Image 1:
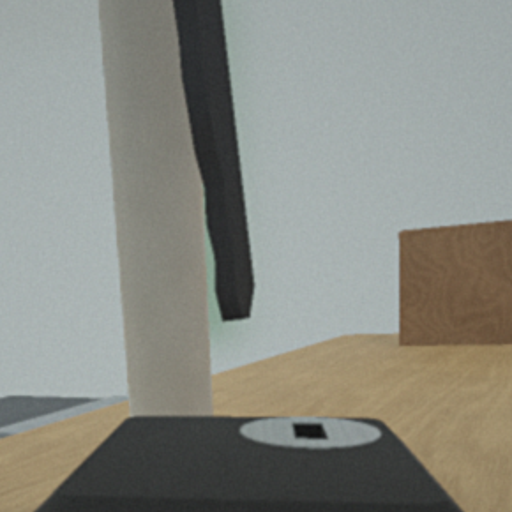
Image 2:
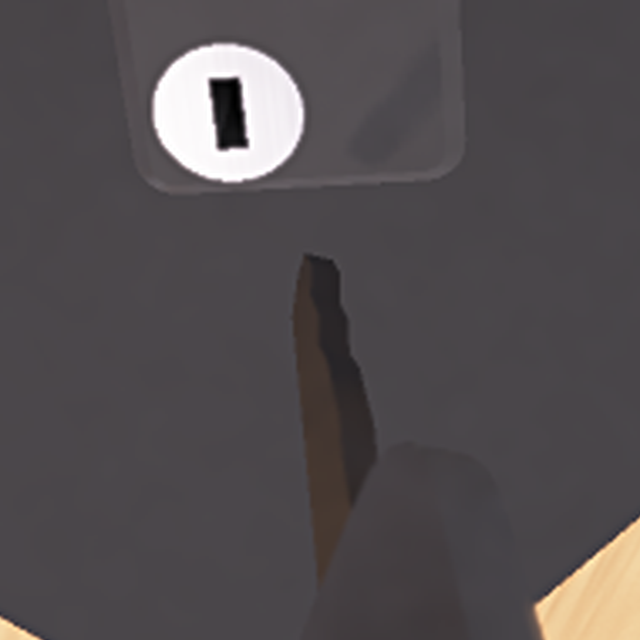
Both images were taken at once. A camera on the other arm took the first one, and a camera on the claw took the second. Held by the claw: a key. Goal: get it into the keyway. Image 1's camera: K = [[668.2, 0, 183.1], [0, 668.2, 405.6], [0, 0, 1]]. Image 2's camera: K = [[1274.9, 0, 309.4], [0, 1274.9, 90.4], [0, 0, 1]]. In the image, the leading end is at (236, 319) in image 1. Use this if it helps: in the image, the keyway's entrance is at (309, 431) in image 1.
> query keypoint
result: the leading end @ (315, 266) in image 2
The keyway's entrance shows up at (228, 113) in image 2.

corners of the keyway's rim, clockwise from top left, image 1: (291, 423), (321, 423), (328, 440), (295, 439)
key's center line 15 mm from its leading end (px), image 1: (216, 162)
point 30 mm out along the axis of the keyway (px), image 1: (316, 60)
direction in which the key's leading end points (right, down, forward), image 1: [0.14, 0.97, 0.18]
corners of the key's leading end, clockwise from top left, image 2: (305, 253), (332, 260), (325, 279), (298, 273)
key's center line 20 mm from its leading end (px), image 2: (338, 430)
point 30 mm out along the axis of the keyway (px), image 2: (171, 327)
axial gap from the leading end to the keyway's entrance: 9.2 mm
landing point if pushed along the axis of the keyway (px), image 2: (321, 208)
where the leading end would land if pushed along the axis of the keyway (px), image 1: (236, 410)
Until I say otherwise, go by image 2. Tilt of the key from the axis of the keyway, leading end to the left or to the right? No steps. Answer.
left
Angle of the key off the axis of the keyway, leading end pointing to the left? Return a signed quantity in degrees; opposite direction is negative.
7
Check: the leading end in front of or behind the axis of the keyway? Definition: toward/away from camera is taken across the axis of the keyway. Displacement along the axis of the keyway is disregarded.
behind
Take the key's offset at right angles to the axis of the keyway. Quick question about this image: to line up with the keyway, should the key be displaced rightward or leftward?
It should be displaced leftward.
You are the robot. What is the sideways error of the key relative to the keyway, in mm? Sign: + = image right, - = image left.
+8.8 mm
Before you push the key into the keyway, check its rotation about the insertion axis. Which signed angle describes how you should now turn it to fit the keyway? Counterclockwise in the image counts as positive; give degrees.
+23°
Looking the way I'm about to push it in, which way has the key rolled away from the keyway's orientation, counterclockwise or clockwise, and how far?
Clockwise, 23°.
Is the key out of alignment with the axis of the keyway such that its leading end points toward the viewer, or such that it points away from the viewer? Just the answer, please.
away
